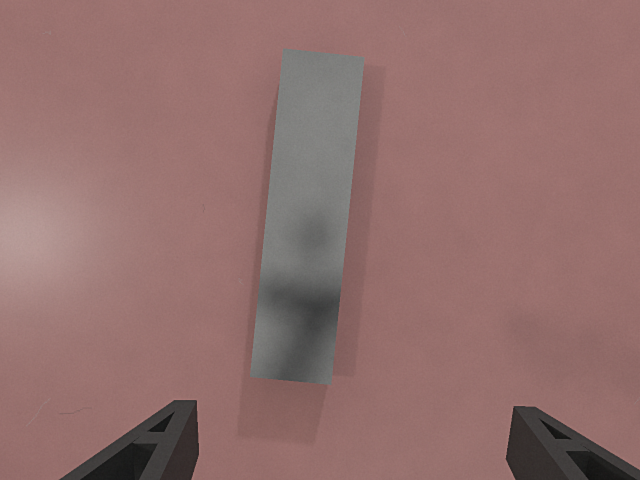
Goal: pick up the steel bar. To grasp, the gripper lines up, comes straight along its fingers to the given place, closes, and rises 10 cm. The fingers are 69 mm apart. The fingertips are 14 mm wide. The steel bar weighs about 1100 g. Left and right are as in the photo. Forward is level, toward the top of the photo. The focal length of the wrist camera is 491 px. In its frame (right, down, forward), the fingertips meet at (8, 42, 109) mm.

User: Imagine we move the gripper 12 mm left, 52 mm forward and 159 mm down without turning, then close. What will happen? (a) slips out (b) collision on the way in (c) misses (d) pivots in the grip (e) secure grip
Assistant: e

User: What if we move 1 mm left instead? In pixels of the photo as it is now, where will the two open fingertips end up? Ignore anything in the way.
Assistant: (191, 427) and (502, 433)

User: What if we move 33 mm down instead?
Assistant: (225, 382) and (463, 387)

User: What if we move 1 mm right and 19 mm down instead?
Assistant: (220, 399) and (485, 404)
